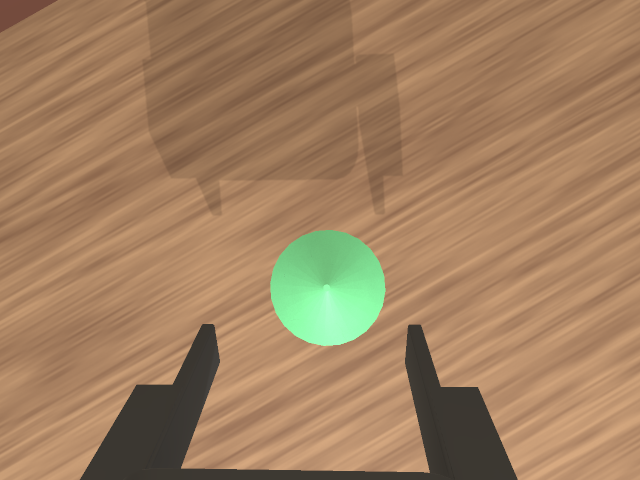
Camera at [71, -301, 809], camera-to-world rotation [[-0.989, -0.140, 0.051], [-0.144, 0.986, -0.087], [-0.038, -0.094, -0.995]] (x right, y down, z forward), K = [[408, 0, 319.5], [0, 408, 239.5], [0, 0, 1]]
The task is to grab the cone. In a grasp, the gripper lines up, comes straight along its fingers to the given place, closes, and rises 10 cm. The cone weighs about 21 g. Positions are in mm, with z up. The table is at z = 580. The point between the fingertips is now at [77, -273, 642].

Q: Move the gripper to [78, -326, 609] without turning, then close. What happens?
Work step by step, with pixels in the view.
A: Open fingertips: [252, 226] and [406, 225]
Their height above the table: 29 mm
Way in: clear.
Between the pads: nothing. They close 16 mm to the side of it.
Answer: The fingers miss it, and close on air.

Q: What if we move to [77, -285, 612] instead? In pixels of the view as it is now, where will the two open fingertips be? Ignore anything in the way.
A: [239, 309] and [398, 309]

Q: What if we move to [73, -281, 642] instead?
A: [230, 325] and [418, 326]
